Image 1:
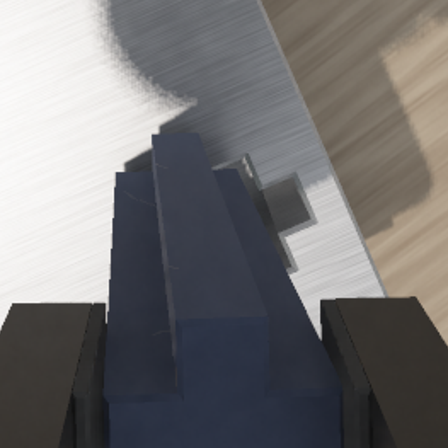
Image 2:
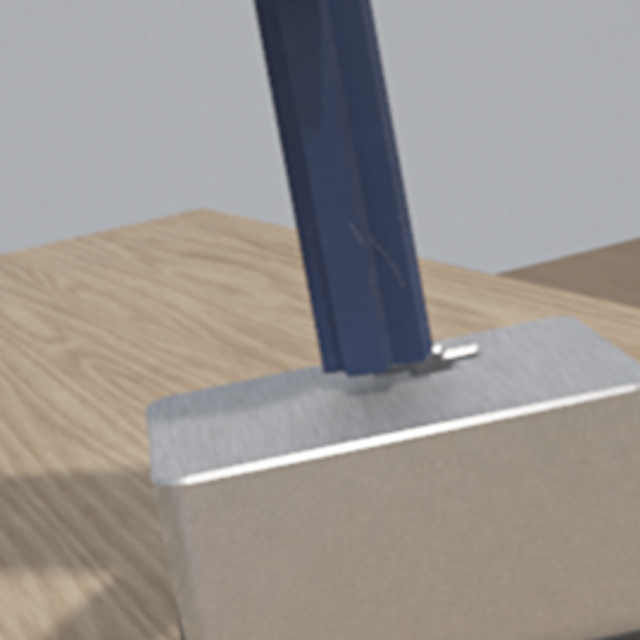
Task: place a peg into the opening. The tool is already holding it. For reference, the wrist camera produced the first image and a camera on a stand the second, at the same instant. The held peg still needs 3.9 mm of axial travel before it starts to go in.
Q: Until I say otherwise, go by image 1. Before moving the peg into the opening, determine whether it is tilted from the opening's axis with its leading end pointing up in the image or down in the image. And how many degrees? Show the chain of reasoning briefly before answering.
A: Leading end at (176, 193)
50 mm back along its center line: (192, 272)
If it were straight, that would be at (178, 276)
The difference has a component of 4.7 px up in the image
At about 6.78 px/mm, that's 4.7 / 6.78 = 0.7 mm
Its rear end leans asin(0.7 / 50) = 1° that way, so its leading end points down in the image
Answer: 1° down
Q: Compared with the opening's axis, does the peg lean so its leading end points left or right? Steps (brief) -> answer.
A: Leading end at (176, 193)
50 mm back along its center line: (192, 272)
If it were straight, that would be at (178, 276)
The difference has a component of 13.3 px right
At about 6.87 px/mm, that's 13.3 / 6.87 = 1.9 mm
Its rear end leans asin(1.9 / 50) = 2° that way, so its leading end points left
Answer: Left
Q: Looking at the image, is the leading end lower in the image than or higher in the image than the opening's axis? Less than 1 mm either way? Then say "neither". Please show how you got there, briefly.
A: Leading end at (176, 193), opening at (247, 222)
Gap along the axis ≈ 3.9 mm
Pushed straight in, it lands at (176, 188)
Its miss has a component of 34.1 px up in the image
Scale that way ≈ 5.05 px/mm
Offset = 34.1 / 5.05 = 6.8 mm
Answer: Higher
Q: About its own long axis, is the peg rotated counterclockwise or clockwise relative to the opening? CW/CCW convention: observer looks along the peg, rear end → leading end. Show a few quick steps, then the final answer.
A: Across its leading end, its midline runs from (118, 194) to (233, 191)
Matched to the opening, that would run from (123, 216) to (229, 169)
So it's rolled about 22° clockwise
Answer: Clockwise
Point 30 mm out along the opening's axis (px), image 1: (260, 271)
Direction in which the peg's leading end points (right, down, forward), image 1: [-0.02, -0.03, 1.00]
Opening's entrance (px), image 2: (427, 361)
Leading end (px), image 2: (379, 363)
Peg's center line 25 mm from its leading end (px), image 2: (358, 252)
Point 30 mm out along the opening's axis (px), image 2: (403, 231)
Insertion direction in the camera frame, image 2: [0.18, 0.97, 0.16]
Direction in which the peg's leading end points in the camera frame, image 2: [0.18, 0.98, 0.12]
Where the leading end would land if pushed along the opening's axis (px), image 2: (382, 381)
